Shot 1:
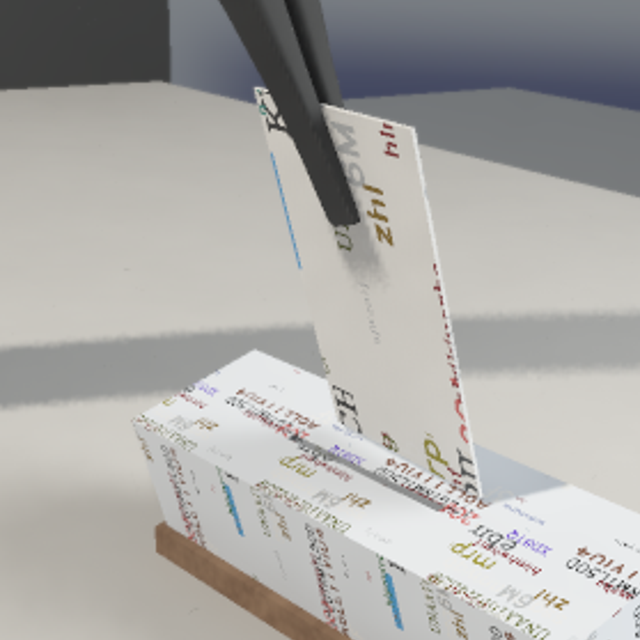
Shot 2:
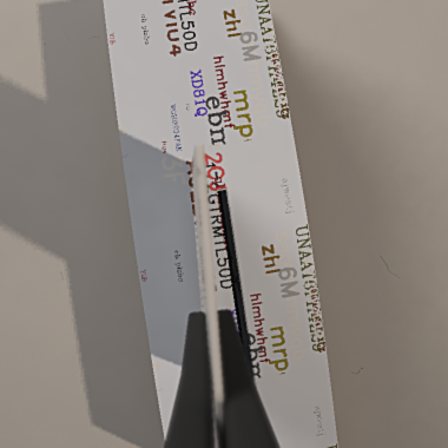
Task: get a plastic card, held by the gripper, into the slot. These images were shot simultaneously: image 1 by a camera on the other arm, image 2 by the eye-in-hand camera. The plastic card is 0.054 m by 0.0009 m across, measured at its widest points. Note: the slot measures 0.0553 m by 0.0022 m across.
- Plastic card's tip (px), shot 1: (406, 457)
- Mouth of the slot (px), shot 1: (361, 469)
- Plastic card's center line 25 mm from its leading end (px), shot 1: (386, 367)
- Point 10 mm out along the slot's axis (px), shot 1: (353, 435)
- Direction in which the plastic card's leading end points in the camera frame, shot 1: [0.18, 0.80, 0.58]
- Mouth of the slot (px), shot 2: (238, 298)
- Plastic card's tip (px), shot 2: (201, 274)
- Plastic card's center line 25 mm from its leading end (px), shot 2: (204, 292)
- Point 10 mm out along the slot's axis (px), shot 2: (241, 306)
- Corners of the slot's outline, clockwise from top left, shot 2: (217, 191), (226, 190), (257, 398), (248, 400)
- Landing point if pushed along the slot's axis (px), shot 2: (201, 273)
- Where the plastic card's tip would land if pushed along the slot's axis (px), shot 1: (407, 464)

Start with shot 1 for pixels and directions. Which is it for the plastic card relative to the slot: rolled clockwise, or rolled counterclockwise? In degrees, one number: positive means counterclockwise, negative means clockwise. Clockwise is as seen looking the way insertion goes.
-4

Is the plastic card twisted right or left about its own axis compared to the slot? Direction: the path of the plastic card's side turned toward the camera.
Left

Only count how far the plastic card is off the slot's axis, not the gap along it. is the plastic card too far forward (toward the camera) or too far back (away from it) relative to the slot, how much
too far forward, 1.8 mm

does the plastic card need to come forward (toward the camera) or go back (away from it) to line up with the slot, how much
back, 1.8 mm

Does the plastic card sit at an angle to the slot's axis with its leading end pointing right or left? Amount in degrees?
1 degree right
